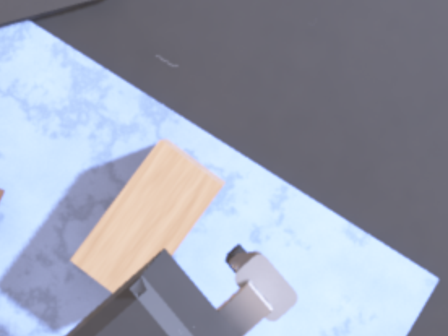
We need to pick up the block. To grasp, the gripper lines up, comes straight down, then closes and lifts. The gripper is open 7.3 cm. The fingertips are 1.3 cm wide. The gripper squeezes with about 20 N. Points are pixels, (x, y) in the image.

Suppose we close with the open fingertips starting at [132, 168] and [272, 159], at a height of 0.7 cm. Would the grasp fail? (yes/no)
yes
